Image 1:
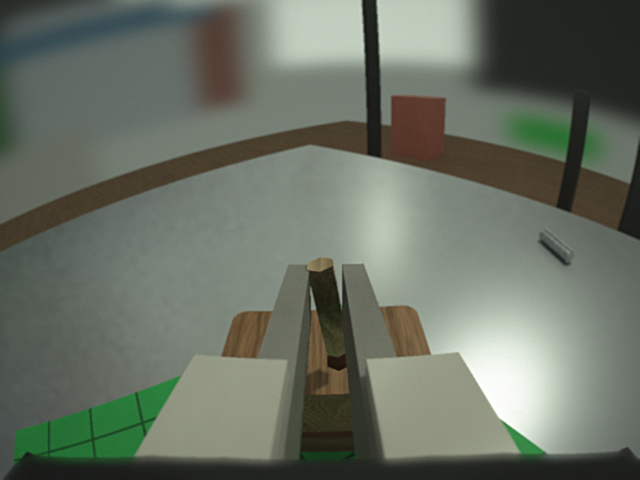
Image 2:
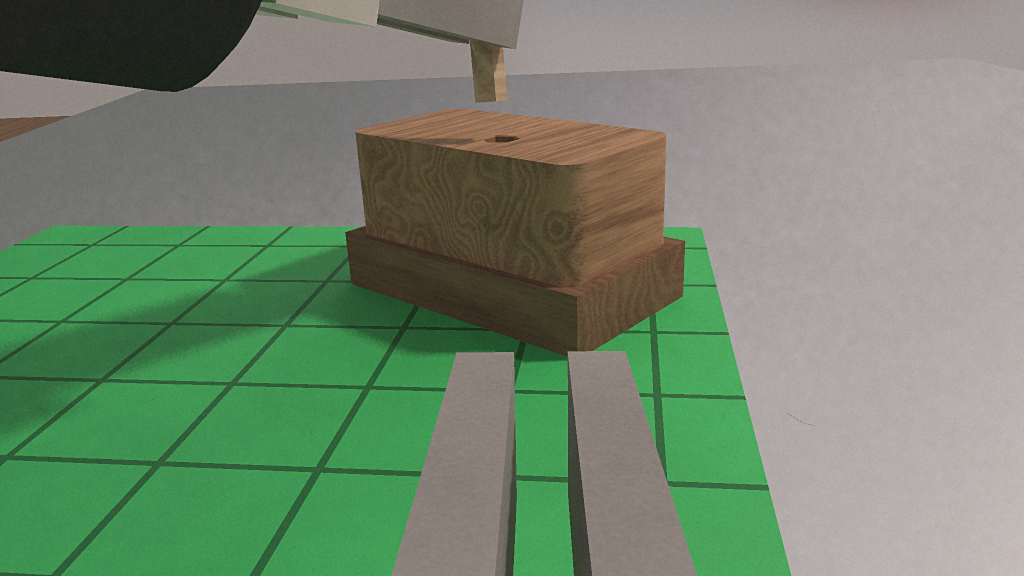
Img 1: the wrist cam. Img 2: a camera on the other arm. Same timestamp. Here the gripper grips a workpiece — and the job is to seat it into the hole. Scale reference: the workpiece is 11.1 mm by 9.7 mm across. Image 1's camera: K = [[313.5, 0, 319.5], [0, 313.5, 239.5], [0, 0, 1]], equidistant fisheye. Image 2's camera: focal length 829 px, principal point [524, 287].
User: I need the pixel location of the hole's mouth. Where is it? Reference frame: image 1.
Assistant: [338, 360]
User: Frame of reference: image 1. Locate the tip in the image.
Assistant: [337, 348]
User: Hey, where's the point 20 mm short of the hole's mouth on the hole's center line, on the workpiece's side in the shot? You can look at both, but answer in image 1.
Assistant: [337, 332]
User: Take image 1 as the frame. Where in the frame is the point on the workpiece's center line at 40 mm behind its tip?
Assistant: [321, 273]
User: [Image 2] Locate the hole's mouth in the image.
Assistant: [501, 138]
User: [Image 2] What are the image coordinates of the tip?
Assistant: [491, 101]
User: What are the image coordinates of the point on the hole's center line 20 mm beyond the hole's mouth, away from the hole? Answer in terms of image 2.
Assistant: [498, 79]
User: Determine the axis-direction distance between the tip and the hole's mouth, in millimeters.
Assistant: 13.3 mm
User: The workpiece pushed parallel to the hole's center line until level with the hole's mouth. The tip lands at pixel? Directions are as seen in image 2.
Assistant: [493, 140]
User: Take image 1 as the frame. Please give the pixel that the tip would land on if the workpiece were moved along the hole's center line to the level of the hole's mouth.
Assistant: [338, 366]
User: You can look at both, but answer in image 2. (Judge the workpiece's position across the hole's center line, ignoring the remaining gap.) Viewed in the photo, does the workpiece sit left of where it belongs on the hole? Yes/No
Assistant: Yes
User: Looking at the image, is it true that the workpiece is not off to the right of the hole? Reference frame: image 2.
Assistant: Yes
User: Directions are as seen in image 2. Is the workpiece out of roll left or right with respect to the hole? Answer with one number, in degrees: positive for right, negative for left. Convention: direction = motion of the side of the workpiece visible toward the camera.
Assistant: 0
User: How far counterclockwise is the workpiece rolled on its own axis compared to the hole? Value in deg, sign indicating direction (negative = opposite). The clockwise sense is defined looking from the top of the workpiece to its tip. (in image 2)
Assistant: 0
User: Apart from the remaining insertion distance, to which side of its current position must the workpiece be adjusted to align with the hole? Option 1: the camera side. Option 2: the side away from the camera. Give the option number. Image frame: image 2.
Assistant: 2
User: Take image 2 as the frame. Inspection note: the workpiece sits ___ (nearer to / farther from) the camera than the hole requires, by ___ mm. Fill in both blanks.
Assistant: Nearer to, 2.7 mm
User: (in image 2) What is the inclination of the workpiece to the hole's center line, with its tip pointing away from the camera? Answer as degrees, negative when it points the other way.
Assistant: -8
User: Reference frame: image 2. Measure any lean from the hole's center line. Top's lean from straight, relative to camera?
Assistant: 8° away from the camera.
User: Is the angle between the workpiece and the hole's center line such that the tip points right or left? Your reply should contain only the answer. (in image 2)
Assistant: Right
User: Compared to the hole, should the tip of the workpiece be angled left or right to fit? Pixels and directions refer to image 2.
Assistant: Left.
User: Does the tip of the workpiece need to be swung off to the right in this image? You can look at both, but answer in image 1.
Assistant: No.
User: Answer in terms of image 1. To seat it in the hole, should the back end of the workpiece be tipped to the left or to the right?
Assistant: right
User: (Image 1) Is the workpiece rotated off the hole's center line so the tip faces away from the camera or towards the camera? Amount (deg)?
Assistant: Towards, 5 deg
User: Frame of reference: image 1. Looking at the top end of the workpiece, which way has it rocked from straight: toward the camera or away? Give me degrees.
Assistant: Away from the camera, 5°
